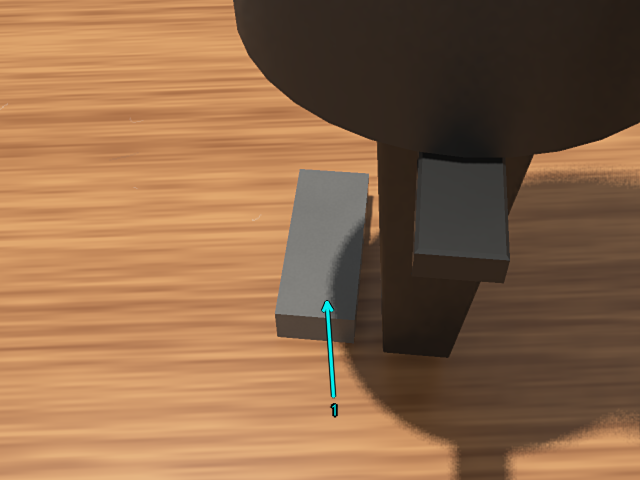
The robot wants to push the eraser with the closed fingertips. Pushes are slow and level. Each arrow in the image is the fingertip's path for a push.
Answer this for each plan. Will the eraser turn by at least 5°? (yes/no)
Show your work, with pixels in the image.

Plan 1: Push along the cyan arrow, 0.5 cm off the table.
Center of mass: (325, 251)
Path: (333, 396) to (327, 302)
Looking along the push, its line passes 0.1 cm left of the center of mass.
That leaves almost no lever to turn it.
Answer: no
